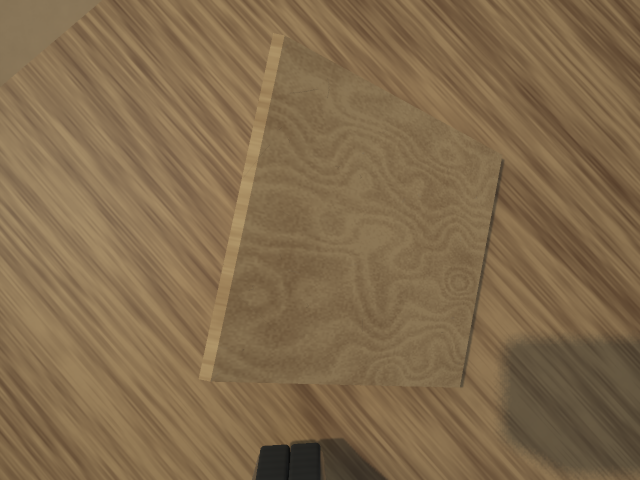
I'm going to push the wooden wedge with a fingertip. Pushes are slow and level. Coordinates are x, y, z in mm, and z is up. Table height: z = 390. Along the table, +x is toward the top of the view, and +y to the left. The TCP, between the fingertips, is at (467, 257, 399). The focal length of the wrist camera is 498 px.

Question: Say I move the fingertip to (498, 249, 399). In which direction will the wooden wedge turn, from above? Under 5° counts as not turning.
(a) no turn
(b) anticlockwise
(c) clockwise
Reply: a

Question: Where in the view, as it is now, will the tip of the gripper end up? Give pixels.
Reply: (322, 338)

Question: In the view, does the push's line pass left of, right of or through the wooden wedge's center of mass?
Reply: Through it

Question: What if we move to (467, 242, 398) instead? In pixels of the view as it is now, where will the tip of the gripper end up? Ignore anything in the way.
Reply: (354, 470)
